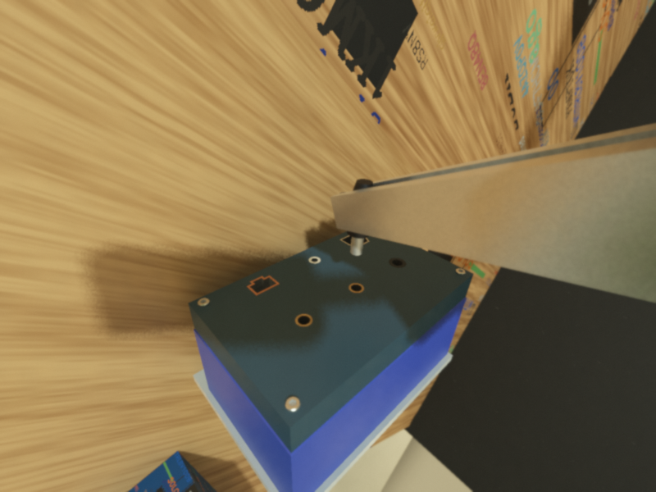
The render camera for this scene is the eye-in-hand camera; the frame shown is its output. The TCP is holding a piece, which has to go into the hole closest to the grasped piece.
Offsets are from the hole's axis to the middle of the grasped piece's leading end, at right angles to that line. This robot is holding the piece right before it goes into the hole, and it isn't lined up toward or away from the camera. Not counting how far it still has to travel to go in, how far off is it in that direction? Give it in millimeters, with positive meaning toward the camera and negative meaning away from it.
+9 mm
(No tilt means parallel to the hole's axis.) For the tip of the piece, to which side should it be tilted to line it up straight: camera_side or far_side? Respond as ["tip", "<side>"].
["tip", "far_side"]
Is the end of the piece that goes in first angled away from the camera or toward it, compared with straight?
toward
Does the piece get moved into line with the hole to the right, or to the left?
right
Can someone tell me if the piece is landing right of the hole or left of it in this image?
It's landing left of it.
